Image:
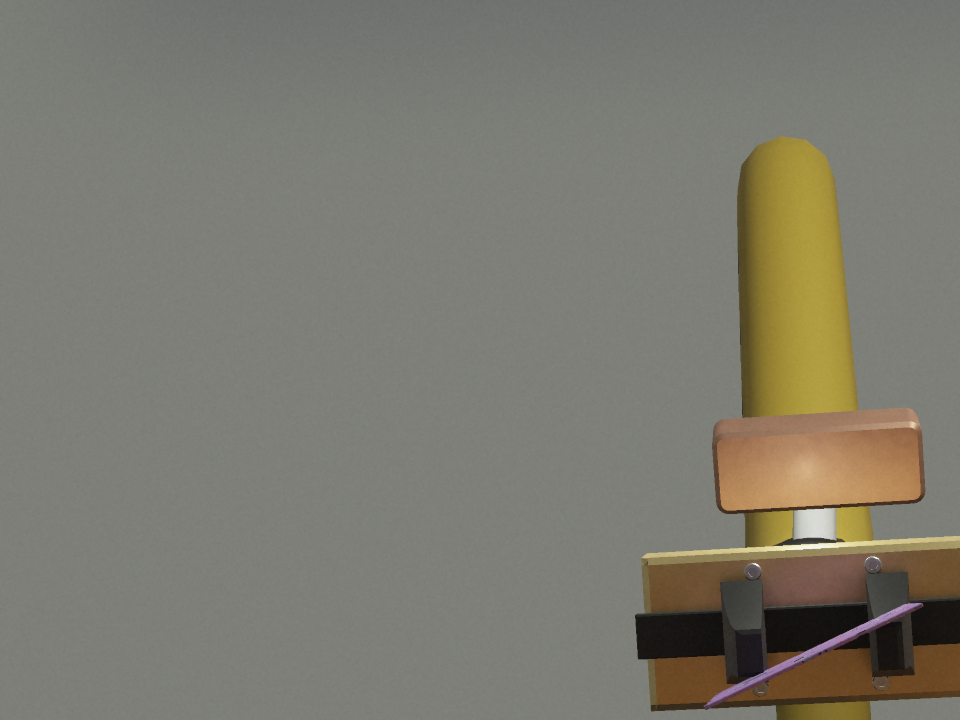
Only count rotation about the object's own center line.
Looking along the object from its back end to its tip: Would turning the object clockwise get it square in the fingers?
No
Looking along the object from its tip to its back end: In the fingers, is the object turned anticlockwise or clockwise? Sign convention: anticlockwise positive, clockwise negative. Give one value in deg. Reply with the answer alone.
22
